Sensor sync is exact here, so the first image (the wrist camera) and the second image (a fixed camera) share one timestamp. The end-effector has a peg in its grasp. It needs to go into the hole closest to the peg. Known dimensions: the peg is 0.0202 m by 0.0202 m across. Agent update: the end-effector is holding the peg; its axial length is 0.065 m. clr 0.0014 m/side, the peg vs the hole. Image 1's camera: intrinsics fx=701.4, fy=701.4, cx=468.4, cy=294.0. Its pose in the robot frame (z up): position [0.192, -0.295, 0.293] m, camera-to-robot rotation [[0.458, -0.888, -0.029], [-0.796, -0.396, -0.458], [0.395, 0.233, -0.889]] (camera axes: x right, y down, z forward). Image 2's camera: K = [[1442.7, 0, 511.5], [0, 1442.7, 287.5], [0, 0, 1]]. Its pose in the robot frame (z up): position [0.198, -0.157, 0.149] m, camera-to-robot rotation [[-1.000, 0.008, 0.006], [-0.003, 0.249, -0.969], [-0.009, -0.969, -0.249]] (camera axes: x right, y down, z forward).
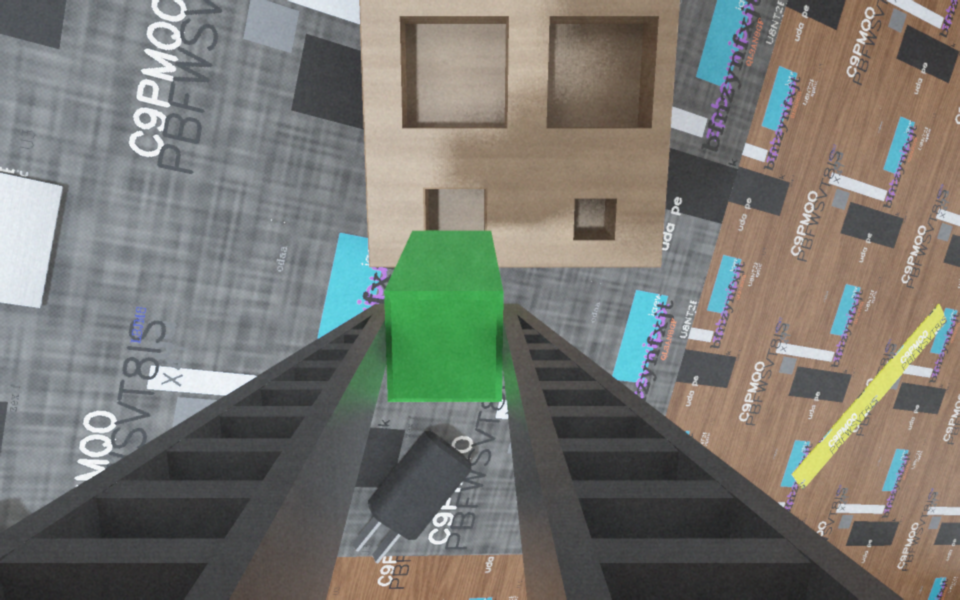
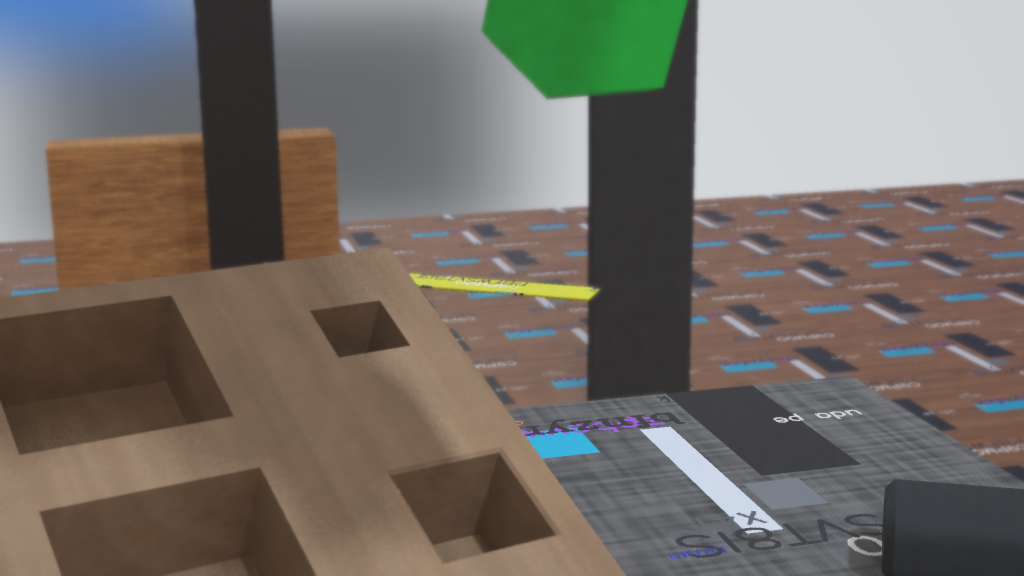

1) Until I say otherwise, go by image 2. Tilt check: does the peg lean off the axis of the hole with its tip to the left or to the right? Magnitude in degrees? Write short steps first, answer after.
Tip at (569, 66)
10 mm back along its center line: (584, 4)
If it were straight, that would be at (584, 4)
The difference has a component of 0.1 px to the left
At about 6.91 px/mm, that's 0.1 / 6.91 = 0.0 mm
Its rear end leans asin(0.0 / 10) = 0° that way
Answer: 0°
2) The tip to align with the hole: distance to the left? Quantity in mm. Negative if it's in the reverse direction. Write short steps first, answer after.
Tip at (569, 66), hole at (473, 502)
Gap along the axis ≈ 89.1 mm
Pushed straight in, it lands at (467, 500)
Its miss has a component of 6.0 px to the left
Scale that way ≈ 5.46 px/mm
Offset = 6.0 / 5.46 = 1.1 mm
Answer: -1.1
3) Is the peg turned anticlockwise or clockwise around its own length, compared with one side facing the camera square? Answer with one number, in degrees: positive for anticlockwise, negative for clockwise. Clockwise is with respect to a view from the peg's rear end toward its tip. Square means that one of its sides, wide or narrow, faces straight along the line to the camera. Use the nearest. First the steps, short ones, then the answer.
Across its tip, its midline runs from (518, 69) to (619, 62)
Square to the camera, that would run from (511, 52) to (628, 79)
So it's rolled about 36° anticlockwise
Answer: 36
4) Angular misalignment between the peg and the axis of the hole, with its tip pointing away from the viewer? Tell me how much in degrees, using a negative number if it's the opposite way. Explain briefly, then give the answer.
If it were straight, the peg would be seen about 65° from end-on
It's seen about 65° from end-on
Its rear end leans 65 - 65 = 0°
Answer: 0
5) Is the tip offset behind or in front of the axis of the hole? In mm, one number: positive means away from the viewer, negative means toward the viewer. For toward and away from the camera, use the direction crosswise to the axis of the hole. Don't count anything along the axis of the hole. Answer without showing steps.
0.2
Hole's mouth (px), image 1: (455, 219)
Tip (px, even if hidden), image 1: (452, 267)
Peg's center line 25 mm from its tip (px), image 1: (449, 291)
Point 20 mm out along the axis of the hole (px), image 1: (454, 228)
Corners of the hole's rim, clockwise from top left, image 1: (424, 189), (485, 189), (485, 249), (425, 249)
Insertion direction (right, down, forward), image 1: [0.00, -0.25, 0.97]
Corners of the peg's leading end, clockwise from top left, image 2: (490, 41), (590, 35), (650, 91), (547, 99)
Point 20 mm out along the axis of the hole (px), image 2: (493, 419)
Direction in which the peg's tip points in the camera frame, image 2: [-0.19, 0.81, 0.56]
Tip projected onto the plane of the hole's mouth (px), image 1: (457, 217)
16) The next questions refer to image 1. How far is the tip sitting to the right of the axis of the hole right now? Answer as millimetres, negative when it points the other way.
0.8
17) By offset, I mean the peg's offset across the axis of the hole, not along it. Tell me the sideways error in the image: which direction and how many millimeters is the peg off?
Right, 0.8 mm
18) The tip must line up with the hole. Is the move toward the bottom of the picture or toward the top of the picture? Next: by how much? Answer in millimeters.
0.8 mm down
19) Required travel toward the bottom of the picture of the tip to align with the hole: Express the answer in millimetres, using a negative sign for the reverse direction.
0.8
